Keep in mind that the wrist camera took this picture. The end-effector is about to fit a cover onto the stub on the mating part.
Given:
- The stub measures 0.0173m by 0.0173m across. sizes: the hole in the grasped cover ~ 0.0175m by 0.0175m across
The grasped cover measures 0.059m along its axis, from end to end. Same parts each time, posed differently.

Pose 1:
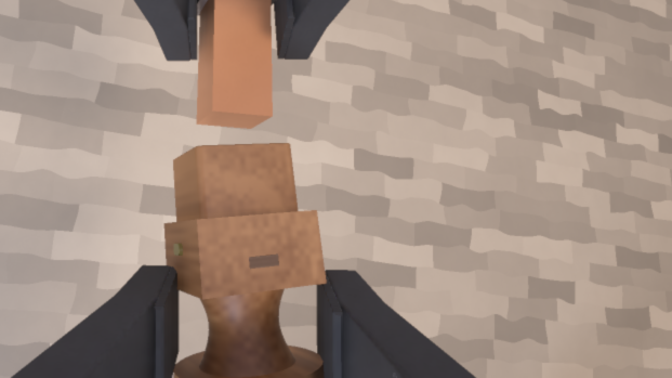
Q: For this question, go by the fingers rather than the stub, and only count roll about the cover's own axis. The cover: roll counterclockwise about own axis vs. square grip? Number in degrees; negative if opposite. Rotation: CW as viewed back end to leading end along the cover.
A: -22
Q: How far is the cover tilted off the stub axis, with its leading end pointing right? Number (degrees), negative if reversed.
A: -6
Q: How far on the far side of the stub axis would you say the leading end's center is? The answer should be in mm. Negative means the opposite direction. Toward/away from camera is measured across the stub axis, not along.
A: -15.3
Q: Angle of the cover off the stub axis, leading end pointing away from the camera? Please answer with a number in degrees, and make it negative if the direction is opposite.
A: -2
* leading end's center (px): [228, 151]
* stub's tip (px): [233, 120]
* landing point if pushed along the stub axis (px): [229, 106]

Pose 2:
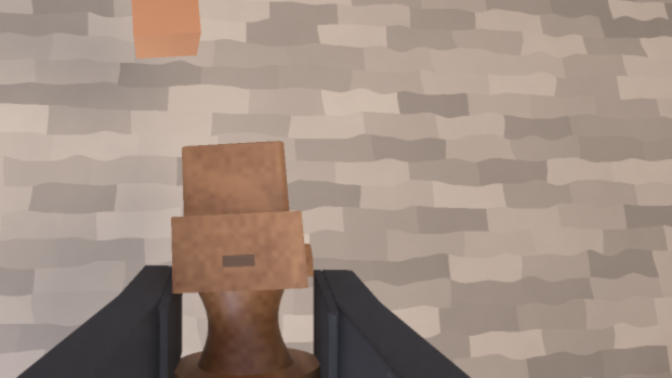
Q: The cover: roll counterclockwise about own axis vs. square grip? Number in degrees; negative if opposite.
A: 0
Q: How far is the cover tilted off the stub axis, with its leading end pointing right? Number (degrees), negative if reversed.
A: 3
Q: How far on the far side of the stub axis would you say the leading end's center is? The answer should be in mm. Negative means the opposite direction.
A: -1.1
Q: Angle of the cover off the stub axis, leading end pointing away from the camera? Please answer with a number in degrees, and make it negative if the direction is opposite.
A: 0
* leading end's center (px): [233, 151]
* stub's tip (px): [167, 46]
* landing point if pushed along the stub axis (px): [222, 40]

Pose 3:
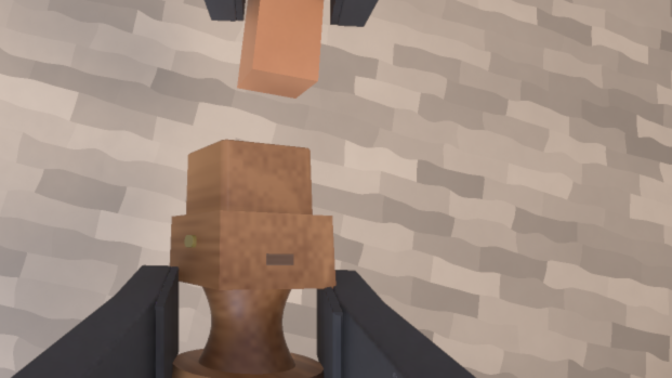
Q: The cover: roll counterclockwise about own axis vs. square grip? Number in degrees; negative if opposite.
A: -27
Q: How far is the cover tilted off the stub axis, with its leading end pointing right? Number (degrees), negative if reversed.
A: -6
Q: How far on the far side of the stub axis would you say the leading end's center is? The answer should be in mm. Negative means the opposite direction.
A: -1.5
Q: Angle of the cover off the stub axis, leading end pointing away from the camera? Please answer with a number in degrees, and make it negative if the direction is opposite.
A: -1
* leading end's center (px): [246, 151]
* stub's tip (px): [275, 84]
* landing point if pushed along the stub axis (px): [254, 80]

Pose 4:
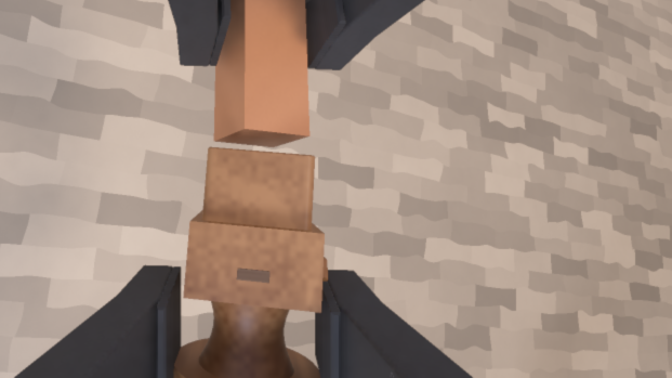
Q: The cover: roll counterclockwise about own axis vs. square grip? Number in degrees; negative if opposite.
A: 0
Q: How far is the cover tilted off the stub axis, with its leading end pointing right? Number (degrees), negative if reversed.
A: 4
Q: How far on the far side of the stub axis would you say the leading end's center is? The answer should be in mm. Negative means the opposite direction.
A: -0.1
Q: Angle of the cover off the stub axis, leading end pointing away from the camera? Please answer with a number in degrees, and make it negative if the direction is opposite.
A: -8
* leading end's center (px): [260, 152]
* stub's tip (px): [260, 138]
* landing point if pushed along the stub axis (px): [260, 138]

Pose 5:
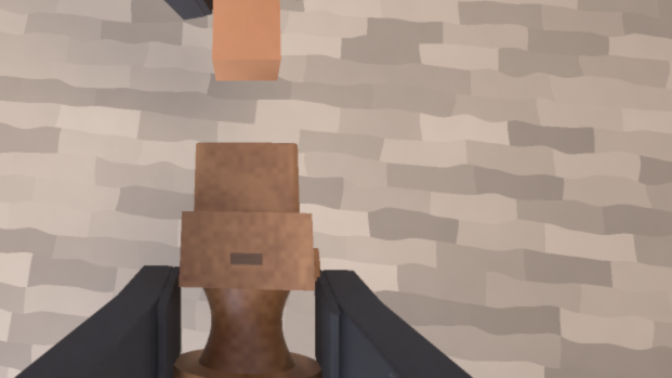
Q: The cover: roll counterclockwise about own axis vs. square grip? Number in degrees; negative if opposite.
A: 0
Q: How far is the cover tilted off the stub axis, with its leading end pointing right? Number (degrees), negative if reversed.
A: 0
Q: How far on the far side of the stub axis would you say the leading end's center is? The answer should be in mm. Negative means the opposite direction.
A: 0.0
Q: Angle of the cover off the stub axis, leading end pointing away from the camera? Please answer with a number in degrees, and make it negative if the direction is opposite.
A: 0
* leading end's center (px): [246, 151]
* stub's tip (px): [246, 70]
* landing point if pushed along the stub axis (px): [246, 70]

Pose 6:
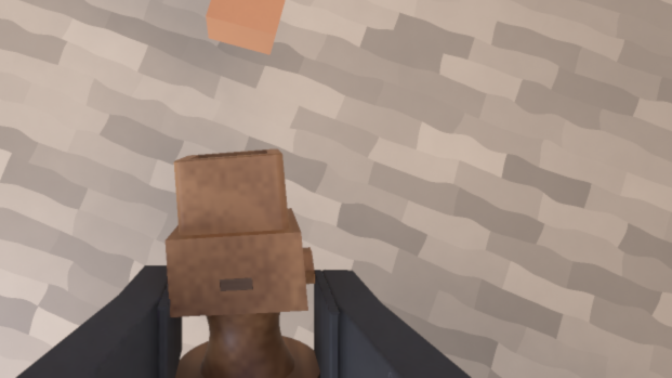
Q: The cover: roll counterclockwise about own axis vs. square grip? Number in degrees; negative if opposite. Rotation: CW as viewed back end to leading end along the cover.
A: 1
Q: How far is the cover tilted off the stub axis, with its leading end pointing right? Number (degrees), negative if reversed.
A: -21
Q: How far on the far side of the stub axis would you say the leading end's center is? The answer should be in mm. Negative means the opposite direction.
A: -2.2
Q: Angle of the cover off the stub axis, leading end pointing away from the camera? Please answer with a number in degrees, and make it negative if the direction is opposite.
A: -7
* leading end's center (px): [230, 154]
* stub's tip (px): [239, 36]
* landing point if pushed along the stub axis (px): [262, 40]

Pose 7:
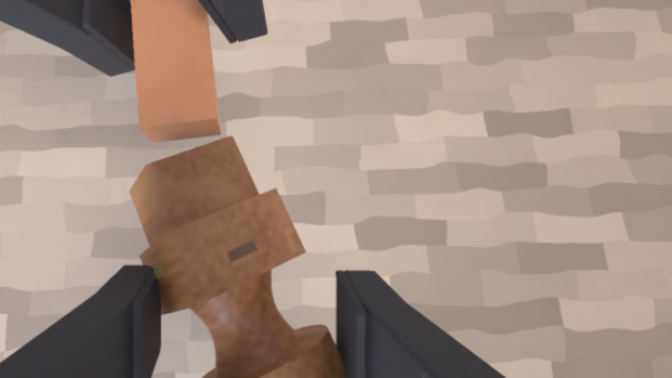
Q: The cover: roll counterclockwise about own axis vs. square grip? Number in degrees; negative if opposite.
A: -23
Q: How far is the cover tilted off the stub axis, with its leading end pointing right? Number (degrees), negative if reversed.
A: -17
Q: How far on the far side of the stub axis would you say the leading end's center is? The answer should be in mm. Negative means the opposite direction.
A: 12.9
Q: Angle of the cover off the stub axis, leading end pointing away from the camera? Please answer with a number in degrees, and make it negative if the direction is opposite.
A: 2
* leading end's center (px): [179, 164]
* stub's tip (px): [182, 131]
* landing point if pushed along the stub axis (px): [177, 143]

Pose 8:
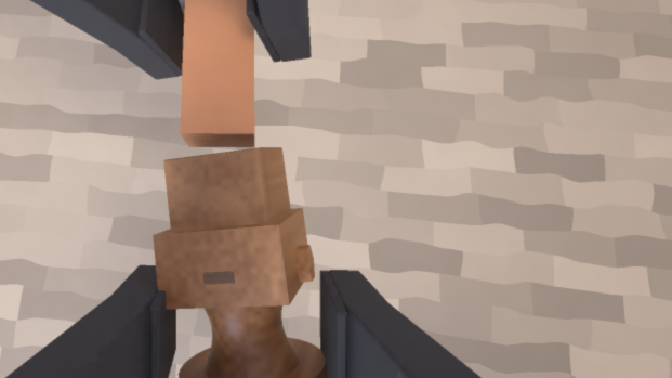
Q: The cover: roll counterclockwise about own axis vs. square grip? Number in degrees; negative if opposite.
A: 15
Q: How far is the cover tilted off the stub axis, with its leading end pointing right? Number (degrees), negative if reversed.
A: -8
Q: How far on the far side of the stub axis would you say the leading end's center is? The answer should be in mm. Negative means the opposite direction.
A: -0.6
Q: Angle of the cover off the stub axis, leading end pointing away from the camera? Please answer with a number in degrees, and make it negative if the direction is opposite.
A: -8
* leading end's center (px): [225, 153]
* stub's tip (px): [219, 140]
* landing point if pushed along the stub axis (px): [226, 140]
